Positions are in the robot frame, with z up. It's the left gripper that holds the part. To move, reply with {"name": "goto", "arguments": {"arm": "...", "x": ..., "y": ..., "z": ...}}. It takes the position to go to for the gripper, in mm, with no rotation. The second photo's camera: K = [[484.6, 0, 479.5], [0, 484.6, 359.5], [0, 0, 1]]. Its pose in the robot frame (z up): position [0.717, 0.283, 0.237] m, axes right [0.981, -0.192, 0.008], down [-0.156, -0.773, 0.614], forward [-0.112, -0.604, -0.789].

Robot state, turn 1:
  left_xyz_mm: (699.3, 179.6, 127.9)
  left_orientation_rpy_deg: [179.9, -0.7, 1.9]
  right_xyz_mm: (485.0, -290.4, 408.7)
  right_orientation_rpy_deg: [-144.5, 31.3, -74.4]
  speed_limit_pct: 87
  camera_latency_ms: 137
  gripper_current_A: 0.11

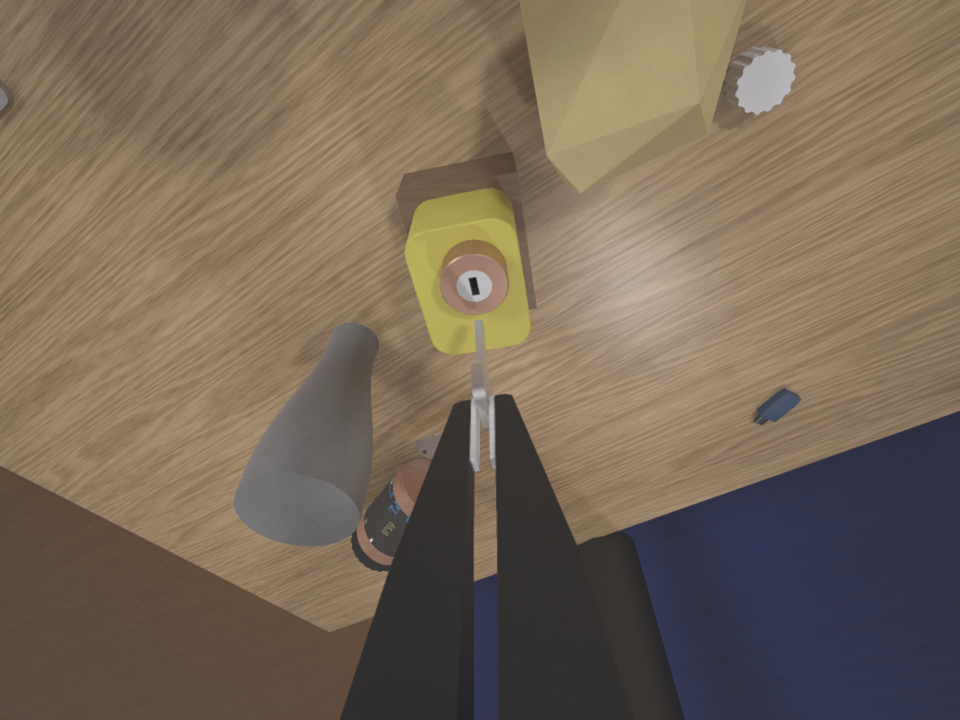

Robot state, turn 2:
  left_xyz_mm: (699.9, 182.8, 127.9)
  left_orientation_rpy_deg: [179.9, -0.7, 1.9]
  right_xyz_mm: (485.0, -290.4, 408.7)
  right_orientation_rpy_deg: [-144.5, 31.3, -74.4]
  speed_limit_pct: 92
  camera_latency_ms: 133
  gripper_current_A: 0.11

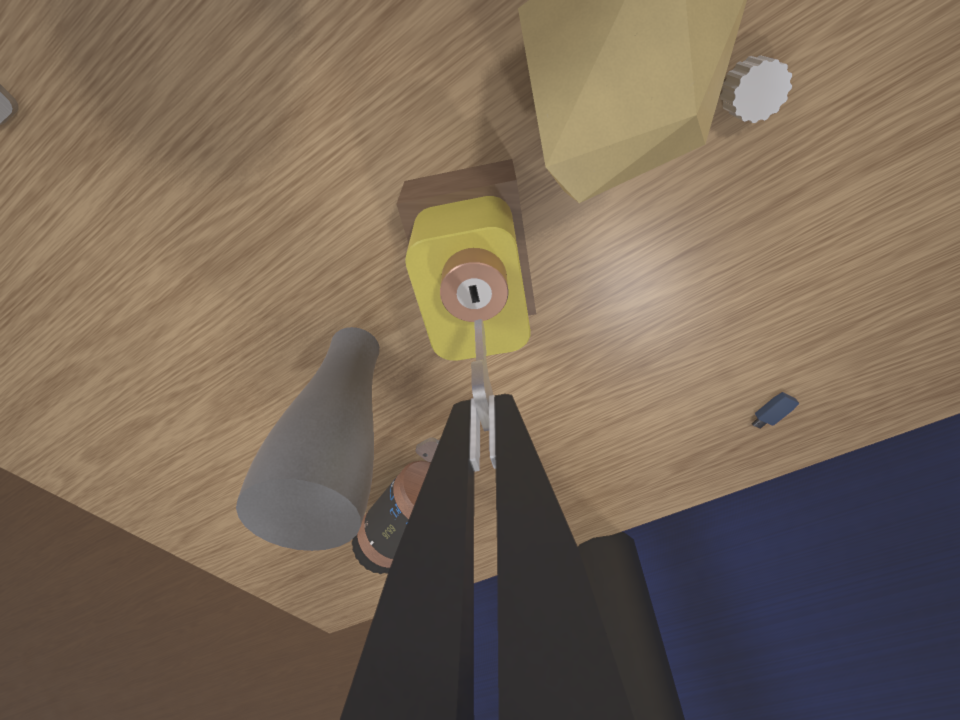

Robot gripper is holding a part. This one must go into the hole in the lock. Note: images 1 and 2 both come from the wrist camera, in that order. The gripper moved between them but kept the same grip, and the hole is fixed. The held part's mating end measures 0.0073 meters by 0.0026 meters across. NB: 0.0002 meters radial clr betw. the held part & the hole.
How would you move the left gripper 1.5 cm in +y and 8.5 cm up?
{"name": "goto", "arguments": {"arm": "left", "x": 699.9, "y": 197.8, "z": 212.9}}
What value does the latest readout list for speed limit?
92%
